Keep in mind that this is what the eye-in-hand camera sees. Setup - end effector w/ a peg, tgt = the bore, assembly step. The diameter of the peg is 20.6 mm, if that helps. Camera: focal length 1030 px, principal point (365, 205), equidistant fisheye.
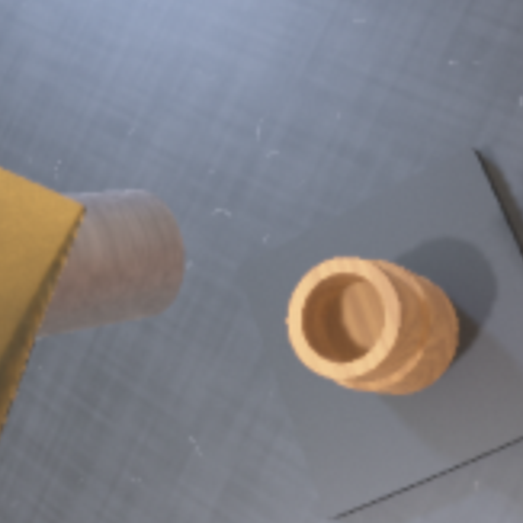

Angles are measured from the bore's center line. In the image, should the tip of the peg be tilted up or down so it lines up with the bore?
down
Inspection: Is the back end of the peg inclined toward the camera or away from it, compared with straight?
The back end is inclined 11° away from the camera.
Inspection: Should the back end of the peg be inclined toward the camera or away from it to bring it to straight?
The back end should be inclined 11° toward the camera.
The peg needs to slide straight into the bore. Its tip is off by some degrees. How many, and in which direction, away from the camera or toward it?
11 degrees, toward the camera.
